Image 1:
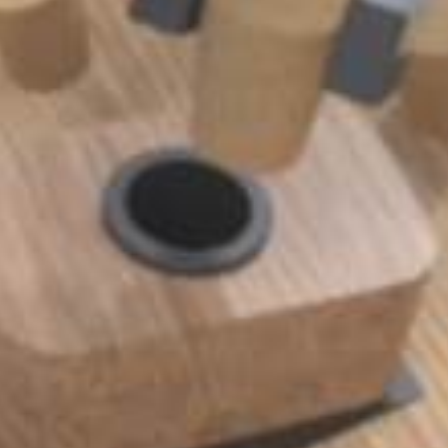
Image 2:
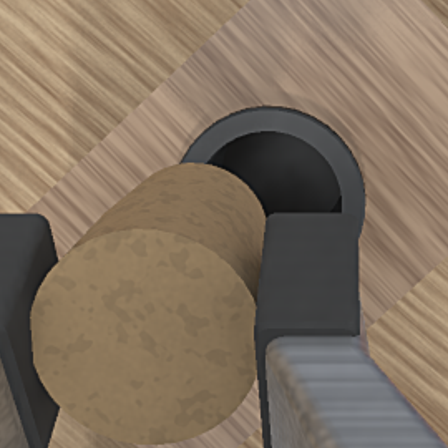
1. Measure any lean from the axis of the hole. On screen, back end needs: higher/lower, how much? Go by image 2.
Higher, 7.7°
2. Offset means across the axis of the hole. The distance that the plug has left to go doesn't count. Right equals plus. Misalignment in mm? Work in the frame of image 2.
-7.8 mm
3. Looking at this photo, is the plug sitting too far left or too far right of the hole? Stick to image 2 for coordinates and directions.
It's sitting too far left.
